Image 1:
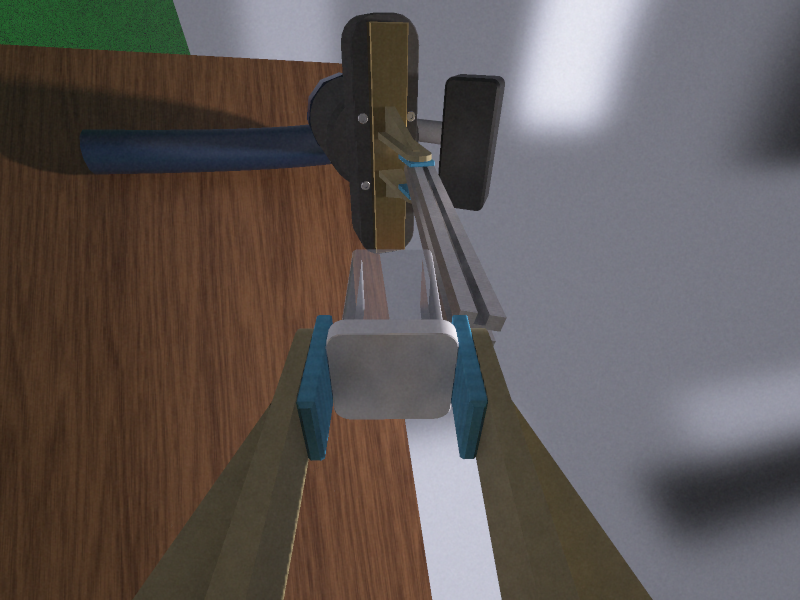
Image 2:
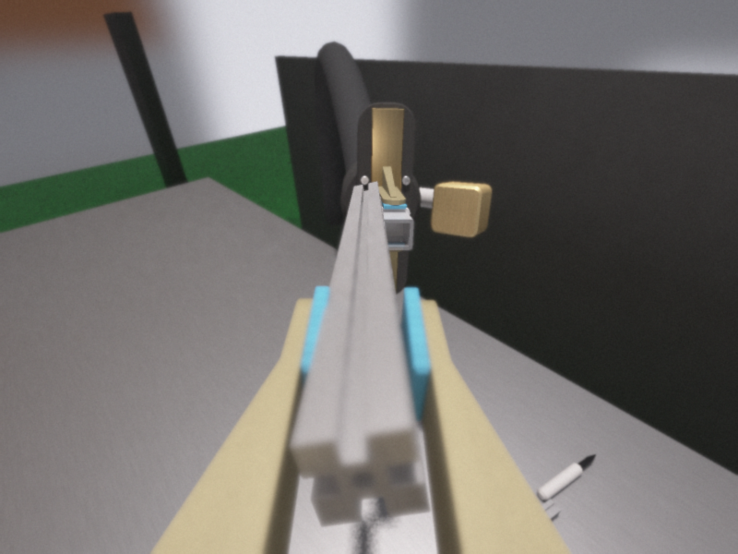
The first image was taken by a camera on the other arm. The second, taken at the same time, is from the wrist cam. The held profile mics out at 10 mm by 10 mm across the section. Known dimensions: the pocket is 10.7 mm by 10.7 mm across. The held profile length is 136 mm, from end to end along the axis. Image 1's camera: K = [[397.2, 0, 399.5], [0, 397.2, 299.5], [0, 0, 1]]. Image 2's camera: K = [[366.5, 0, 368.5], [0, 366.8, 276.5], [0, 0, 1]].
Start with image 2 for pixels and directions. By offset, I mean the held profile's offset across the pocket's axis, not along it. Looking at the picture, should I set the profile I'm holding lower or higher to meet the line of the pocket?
lower
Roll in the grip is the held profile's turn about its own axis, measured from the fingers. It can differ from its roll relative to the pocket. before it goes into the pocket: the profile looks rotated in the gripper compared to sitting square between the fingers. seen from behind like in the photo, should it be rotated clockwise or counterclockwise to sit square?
clockwise
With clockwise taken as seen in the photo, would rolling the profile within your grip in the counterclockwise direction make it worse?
Yes
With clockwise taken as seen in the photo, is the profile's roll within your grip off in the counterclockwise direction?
Yes
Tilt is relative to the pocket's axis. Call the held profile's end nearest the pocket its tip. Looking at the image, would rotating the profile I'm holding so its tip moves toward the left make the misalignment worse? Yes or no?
No
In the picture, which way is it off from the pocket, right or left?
left
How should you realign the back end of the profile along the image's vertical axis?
Tilt it up
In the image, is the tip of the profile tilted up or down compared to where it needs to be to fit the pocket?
up
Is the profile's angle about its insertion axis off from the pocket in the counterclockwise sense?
Yes.
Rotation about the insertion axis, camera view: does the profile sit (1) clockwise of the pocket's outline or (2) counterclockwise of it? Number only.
2
